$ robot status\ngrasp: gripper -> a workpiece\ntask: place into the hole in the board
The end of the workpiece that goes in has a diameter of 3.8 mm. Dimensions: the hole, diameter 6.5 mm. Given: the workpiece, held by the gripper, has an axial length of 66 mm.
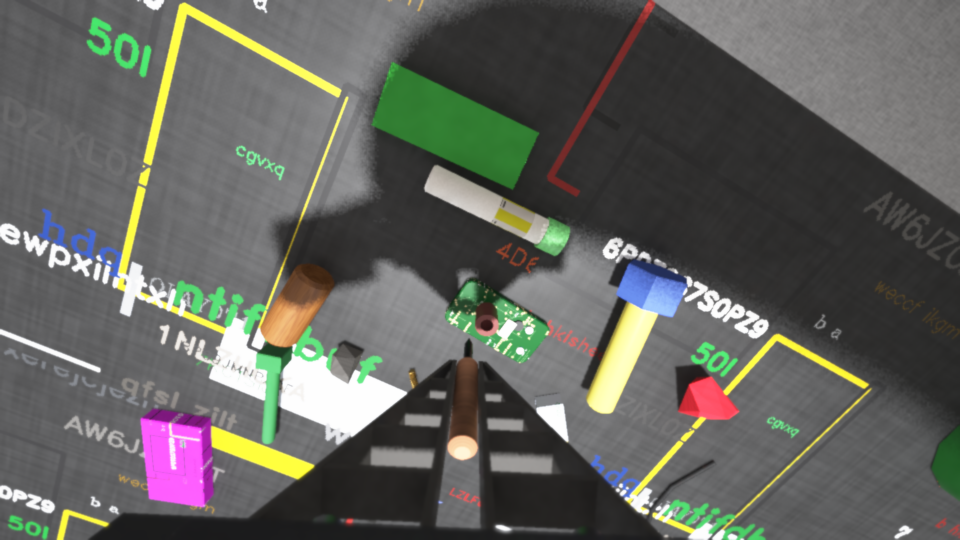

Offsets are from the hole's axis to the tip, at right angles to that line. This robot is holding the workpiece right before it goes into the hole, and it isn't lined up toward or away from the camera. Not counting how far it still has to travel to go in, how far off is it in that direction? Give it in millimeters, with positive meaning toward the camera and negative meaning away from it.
+1.3 mm
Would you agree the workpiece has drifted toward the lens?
Yes
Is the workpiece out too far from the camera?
No
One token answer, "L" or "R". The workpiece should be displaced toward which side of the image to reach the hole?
R
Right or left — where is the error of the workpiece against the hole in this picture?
Left
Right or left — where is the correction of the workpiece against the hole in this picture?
Right
